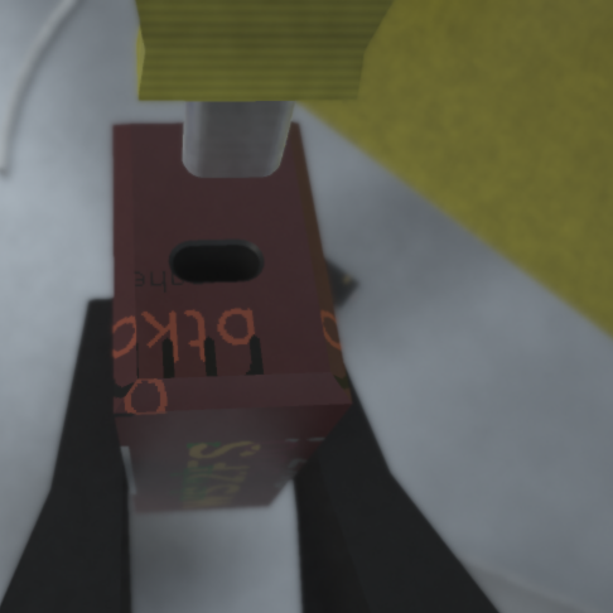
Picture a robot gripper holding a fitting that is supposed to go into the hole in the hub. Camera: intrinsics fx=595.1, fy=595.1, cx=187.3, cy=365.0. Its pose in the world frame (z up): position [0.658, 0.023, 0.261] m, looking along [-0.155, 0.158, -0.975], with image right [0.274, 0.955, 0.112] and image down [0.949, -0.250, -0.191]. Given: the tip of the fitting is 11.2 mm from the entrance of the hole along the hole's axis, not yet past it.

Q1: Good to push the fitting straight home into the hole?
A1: Yes. It's lined up and straight, so push it straight in.
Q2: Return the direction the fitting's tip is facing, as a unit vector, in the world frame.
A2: [0.25, -0.01, -0.97]
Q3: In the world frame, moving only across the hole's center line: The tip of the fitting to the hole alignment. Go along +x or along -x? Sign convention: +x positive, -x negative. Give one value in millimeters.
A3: 0
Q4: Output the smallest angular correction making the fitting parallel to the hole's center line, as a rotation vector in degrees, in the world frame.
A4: [0, 0, 0]
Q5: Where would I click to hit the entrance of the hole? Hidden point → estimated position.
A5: [216, 260]
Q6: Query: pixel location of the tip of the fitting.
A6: [231, 162]
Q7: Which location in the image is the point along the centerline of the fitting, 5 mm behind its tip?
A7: [240, 98]
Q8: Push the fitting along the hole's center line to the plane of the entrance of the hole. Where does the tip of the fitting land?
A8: [216, 261]
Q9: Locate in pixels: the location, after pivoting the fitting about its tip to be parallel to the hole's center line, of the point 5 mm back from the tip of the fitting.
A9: [240, 98]
